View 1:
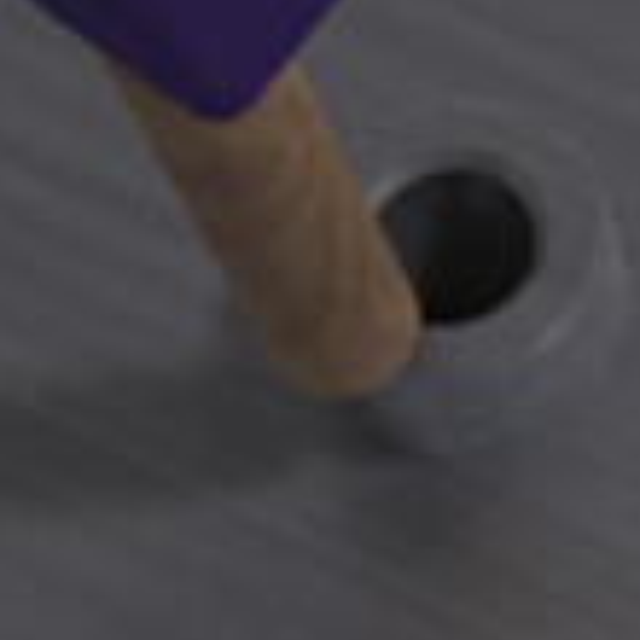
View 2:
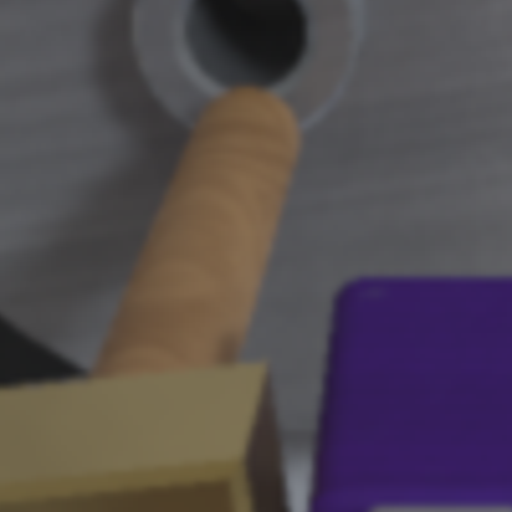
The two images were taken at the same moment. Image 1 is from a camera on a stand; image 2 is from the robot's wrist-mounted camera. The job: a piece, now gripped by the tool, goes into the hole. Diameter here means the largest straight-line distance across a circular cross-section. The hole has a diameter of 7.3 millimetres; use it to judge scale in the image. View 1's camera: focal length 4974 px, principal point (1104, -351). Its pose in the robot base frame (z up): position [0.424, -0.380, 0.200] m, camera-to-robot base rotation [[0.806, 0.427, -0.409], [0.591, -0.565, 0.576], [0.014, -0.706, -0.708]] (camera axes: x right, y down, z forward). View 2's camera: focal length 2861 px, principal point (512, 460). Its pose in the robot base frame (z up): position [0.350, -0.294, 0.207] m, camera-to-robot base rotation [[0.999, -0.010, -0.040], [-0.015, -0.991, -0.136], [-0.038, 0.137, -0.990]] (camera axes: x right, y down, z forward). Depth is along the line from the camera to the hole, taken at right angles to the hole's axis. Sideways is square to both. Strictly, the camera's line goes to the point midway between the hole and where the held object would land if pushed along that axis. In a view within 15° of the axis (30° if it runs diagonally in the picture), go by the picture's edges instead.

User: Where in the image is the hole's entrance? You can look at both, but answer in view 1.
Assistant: (445, 239)

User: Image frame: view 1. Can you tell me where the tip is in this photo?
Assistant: (343, 328)

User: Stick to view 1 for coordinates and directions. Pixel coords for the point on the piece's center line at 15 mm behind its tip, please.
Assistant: (252, 159)

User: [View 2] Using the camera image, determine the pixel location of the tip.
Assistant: (247, 138)

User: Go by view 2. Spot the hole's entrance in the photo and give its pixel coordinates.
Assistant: (245, 33)

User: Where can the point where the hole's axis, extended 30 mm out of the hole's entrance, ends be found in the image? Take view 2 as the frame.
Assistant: (186, 145)

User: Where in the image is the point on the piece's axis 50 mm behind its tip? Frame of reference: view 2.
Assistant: (139, 442)

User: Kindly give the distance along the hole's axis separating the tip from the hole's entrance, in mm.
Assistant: 1.7 mm

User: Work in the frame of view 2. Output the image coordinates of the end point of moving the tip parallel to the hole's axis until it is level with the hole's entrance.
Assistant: (250, 132)

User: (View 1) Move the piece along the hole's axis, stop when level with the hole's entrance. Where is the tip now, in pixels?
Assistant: (351, 347)

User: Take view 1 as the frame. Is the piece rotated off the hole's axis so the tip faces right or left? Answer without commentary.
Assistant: right

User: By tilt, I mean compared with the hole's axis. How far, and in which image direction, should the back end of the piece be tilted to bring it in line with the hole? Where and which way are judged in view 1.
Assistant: 2° to the right

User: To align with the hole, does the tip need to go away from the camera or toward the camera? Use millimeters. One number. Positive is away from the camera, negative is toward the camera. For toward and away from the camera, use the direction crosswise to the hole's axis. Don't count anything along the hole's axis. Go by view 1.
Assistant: 2.9

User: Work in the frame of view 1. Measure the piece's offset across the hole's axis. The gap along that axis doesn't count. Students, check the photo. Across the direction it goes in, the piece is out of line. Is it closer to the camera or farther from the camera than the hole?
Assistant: Closer

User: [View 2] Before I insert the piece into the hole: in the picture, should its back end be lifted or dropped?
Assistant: Lifted
